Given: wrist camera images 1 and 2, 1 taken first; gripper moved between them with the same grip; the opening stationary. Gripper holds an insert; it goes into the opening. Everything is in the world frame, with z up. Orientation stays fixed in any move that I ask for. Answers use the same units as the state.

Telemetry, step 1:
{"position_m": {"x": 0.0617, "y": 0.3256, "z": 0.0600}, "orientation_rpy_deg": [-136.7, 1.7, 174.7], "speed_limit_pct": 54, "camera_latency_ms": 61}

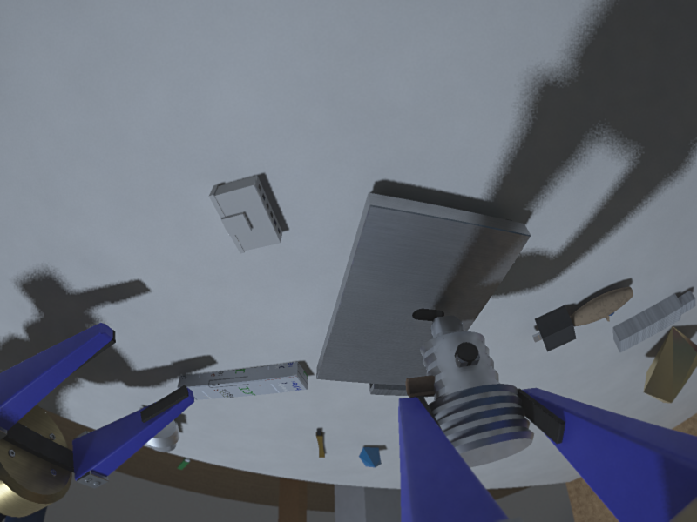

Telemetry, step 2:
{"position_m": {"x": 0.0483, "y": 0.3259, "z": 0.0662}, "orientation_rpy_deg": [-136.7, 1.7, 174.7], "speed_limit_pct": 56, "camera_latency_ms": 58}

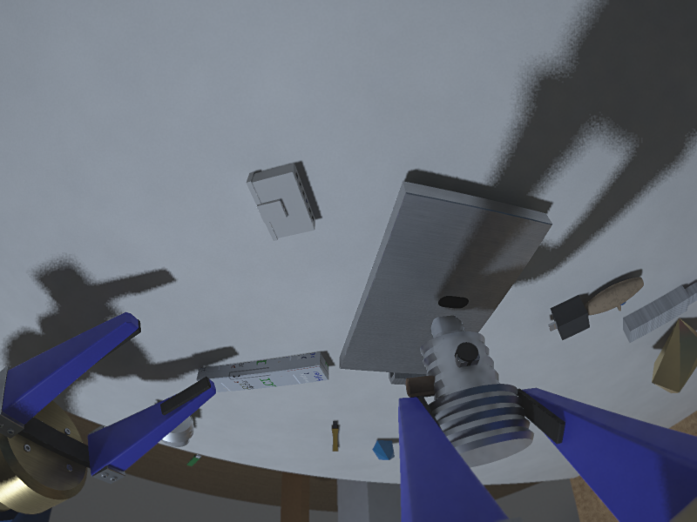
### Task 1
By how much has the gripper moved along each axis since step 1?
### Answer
{"x": -0.0134, "y": 0.0003, "z": 0.0062}
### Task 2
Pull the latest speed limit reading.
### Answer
56%
